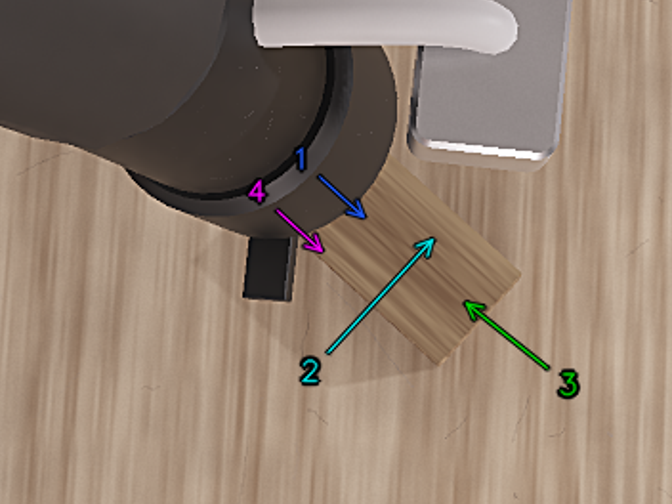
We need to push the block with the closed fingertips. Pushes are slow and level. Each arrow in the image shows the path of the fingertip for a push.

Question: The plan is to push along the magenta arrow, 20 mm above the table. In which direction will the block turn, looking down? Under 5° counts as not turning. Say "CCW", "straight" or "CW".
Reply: CCW
